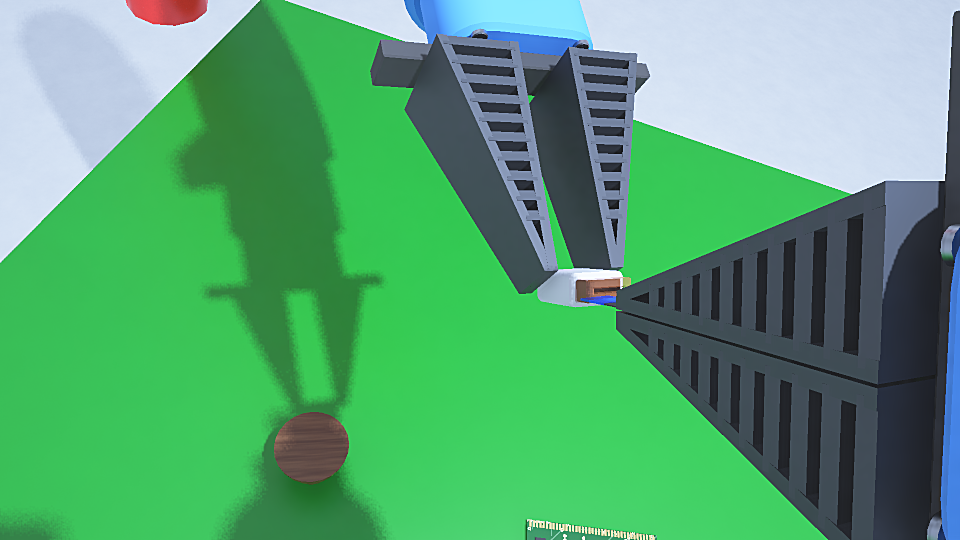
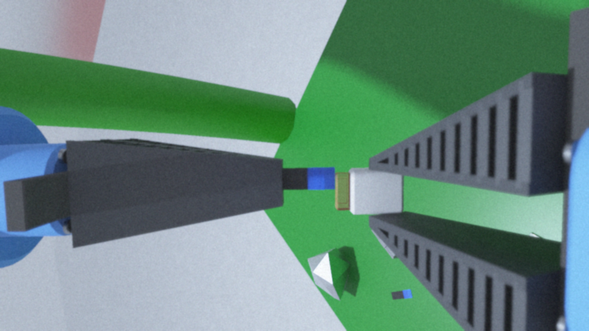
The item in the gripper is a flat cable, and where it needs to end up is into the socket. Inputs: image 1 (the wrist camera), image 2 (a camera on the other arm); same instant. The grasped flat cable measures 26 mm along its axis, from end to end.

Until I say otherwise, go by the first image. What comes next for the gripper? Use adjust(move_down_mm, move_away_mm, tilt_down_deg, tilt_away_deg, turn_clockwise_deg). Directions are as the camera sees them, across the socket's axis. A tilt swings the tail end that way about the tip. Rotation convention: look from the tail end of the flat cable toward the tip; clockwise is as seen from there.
adjust(-2.3, 4.3, -2, -1, 1)
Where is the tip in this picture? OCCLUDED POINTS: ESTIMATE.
x=594, y=297
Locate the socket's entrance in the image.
x=609, y=290
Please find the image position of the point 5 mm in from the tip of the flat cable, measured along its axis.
x=606, y=300
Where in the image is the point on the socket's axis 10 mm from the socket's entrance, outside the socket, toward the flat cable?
x=634, y=293
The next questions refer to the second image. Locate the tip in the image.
x=334, y=178
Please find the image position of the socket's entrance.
x=335, y=191
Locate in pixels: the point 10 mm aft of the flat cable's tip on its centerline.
x=307, y=178
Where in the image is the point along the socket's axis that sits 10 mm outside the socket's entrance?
x=308, y=191
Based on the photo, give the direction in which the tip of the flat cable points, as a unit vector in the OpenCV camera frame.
[1.00, -0.02, -0.04]
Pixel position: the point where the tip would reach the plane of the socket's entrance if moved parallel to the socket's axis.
x=335, y=178
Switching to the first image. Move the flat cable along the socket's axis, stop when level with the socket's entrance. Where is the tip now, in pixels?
x=594, y=297
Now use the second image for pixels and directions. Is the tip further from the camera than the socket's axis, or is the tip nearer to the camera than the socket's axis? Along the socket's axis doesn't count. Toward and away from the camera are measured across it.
Further
